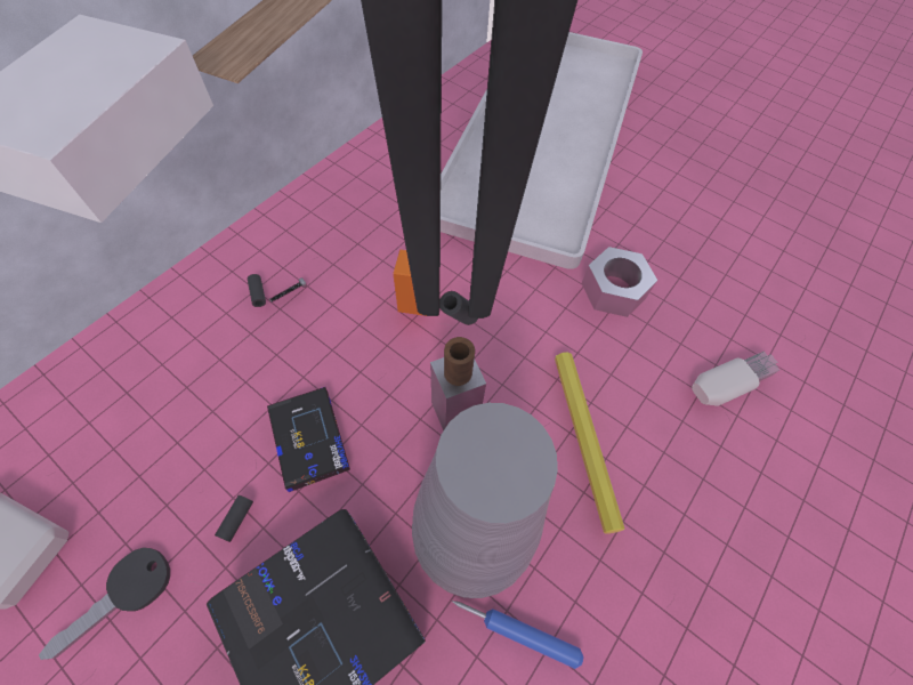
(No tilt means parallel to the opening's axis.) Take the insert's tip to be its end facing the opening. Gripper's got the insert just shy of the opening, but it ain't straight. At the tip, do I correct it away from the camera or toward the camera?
Toward
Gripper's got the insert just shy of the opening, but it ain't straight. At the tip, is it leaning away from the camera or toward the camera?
Away
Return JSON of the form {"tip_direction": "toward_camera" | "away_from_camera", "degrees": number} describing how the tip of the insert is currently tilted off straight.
{"tip_direction": "away_from_camera", "degrees": 22.9}
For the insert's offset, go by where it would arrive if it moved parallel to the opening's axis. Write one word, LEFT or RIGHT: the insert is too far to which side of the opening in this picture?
RIGHT
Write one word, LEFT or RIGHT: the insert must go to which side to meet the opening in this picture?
LEFT
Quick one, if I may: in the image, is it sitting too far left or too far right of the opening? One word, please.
right
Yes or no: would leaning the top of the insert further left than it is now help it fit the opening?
no
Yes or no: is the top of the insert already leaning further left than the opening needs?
yes
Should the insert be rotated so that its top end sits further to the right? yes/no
yes
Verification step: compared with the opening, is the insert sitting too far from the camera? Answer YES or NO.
NO
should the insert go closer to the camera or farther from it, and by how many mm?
farther from the camera, 2 mm
